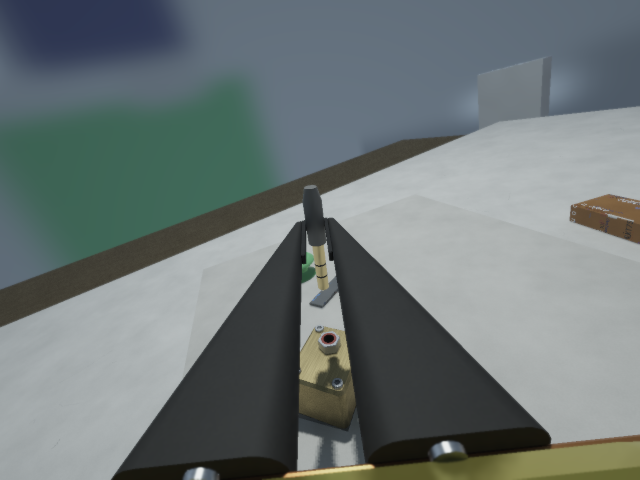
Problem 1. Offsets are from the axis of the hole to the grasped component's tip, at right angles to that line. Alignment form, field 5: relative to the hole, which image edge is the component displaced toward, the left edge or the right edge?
Right edge

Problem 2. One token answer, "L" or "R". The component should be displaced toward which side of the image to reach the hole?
L
